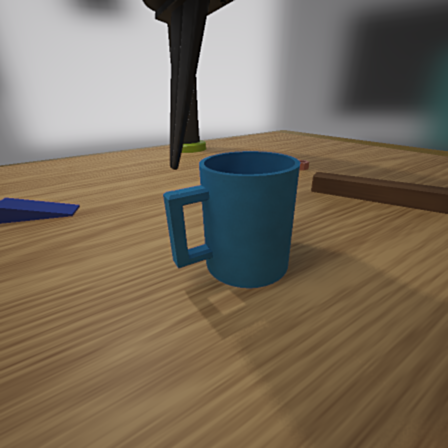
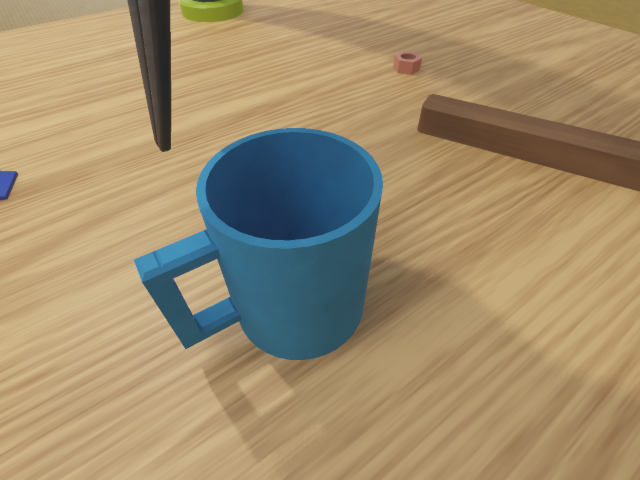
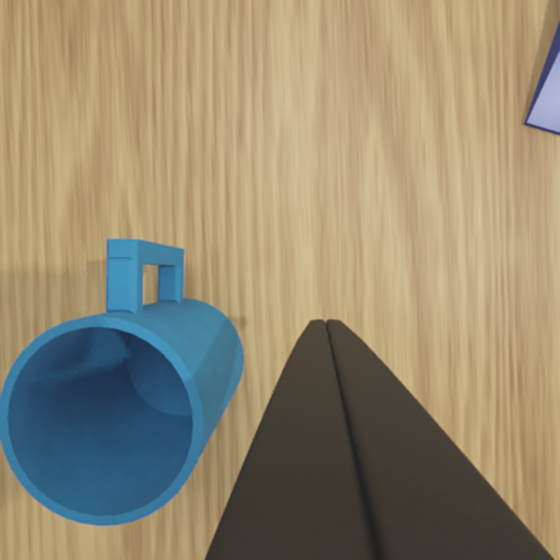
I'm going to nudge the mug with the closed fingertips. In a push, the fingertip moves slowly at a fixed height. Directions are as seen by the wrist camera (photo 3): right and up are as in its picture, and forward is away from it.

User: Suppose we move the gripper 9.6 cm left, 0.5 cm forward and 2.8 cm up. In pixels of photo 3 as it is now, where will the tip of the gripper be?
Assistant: (77, 249)

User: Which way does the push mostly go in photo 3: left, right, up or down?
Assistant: left

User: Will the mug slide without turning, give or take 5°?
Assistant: No.

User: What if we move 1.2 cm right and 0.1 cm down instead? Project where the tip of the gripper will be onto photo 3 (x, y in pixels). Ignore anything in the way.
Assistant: (357, 326)

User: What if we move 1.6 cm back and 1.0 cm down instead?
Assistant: (331, 360)
